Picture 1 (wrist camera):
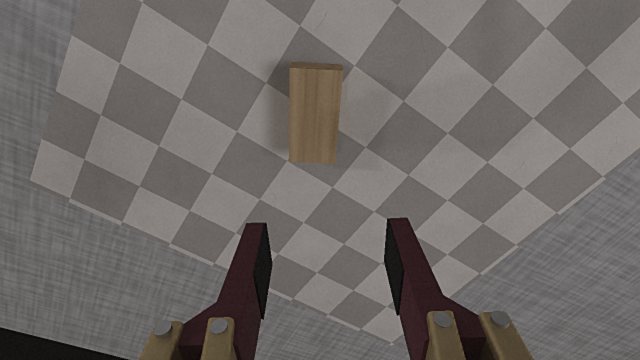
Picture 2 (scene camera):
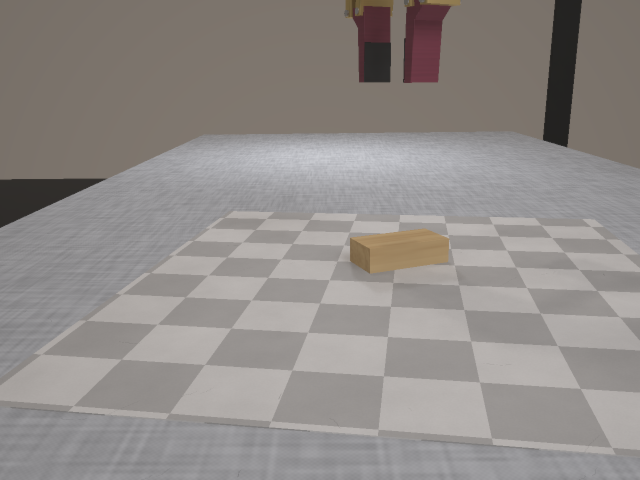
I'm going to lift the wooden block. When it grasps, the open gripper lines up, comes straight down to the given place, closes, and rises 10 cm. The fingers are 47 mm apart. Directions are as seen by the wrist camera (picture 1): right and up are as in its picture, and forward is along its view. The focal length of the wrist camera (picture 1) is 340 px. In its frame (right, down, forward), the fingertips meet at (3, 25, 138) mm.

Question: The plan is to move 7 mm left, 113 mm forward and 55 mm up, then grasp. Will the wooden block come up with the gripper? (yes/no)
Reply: yes

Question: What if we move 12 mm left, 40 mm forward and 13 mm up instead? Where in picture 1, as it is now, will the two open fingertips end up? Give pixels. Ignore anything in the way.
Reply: (258, 204) and (348, 201)

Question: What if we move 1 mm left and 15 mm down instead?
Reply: (266, 279) and (382, 276)
